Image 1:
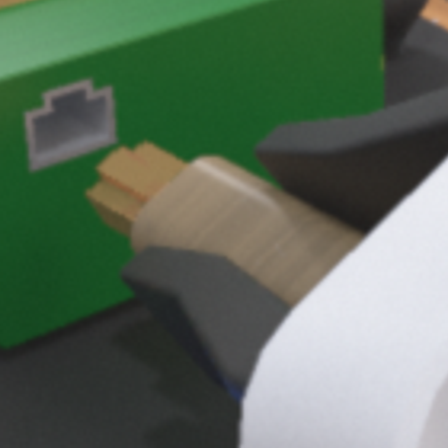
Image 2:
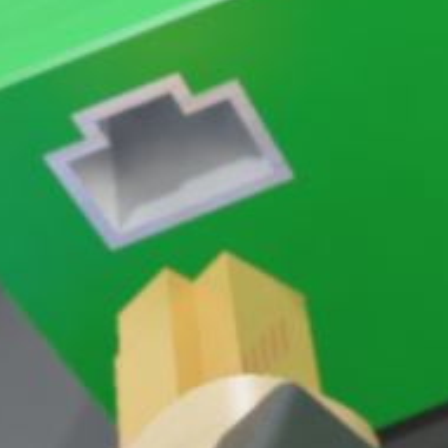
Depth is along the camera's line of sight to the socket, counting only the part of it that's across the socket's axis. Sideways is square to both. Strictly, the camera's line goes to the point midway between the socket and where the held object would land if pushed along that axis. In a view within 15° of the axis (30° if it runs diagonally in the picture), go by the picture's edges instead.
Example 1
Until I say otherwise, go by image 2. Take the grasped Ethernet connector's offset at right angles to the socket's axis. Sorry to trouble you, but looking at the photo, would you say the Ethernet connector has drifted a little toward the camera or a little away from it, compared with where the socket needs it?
away
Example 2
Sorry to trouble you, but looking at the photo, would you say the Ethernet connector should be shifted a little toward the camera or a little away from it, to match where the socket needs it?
toward
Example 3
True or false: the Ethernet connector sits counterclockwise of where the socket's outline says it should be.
True.
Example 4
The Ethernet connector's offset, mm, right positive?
1.3 mm
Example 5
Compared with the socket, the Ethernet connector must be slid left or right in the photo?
Left
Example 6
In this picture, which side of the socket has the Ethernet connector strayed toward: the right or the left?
It has strayed toward the right.
